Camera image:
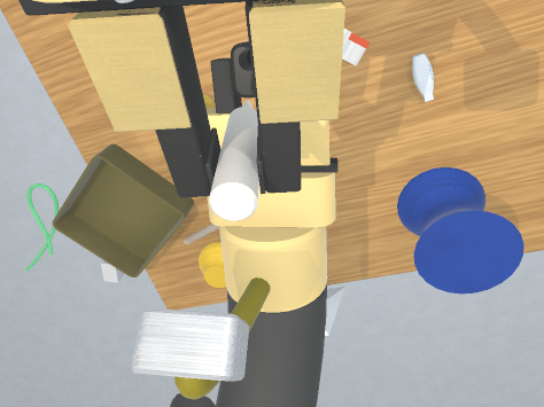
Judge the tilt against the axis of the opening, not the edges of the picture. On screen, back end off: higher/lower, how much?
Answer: Lower, 11°
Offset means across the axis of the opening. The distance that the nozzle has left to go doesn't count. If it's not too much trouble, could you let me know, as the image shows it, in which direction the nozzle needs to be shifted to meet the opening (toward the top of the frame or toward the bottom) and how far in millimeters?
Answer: Toward the top of the frame, 18.1 mm
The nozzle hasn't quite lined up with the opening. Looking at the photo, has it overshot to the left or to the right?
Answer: It has overshot to the right.
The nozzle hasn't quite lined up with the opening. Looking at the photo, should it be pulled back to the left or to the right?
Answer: It should be pulled back to the left.
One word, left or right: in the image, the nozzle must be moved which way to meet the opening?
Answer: left
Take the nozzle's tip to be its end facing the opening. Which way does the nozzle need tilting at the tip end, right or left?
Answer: Right
